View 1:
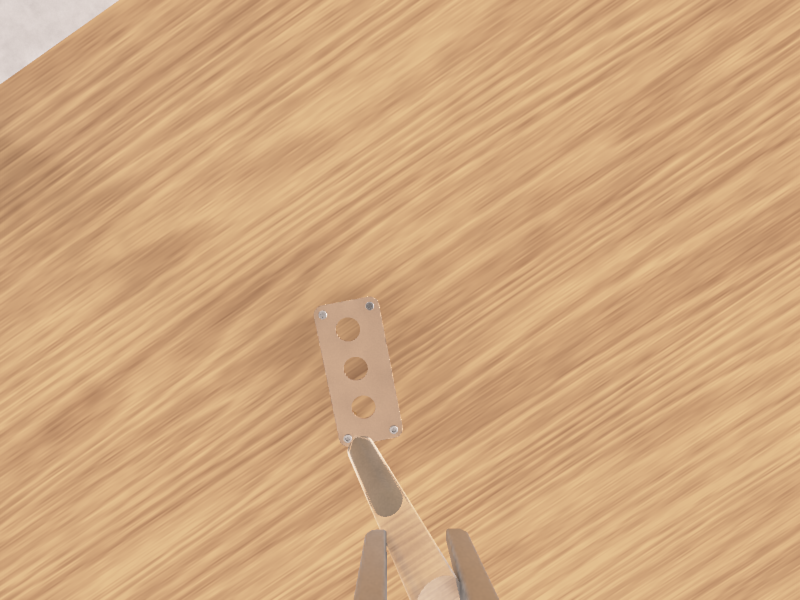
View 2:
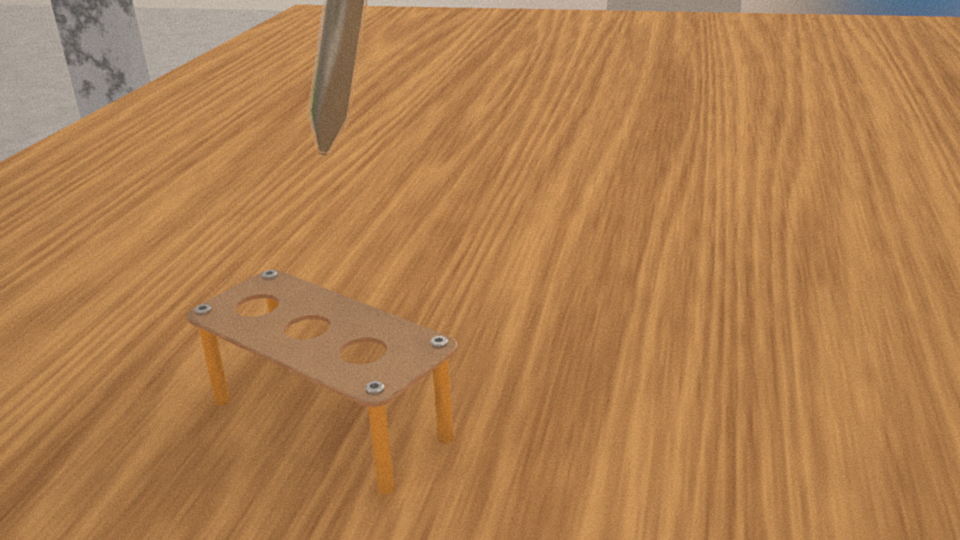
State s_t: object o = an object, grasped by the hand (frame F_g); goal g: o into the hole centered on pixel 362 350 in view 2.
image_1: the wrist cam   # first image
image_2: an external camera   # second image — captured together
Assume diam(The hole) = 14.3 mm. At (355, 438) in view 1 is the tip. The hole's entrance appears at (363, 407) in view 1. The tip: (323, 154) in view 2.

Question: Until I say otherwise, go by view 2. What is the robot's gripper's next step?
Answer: Swing the object's tail end 15° left and 9° to the near side, pivoting on its tip. Shift the object 4.3 mm right and 7.6 mm to the near side. Then push it straight in.
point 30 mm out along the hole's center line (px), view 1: (359, 428)
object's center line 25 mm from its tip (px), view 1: (371, 469)
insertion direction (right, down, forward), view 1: [-0.02, -0.07, 1.00]
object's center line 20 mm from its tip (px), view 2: (333, 80)
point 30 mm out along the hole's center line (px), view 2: (352, 261)
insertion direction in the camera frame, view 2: [0.03, 0.88, 0.48]
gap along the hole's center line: 59.5 mm
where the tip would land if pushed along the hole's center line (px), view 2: (346, 339)
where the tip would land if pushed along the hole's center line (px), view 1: (363, 392)
